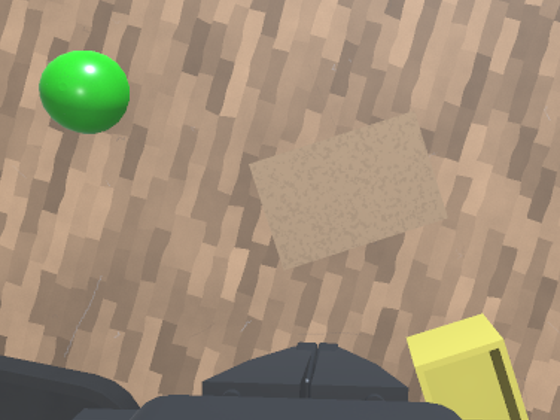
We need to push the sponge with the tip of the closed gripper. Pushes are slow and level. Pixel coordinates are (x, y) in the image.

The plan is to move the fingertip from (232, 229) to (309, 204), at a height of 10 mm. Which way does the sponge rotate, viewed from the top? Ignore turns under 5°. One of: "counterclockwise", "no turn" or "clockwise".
no turn
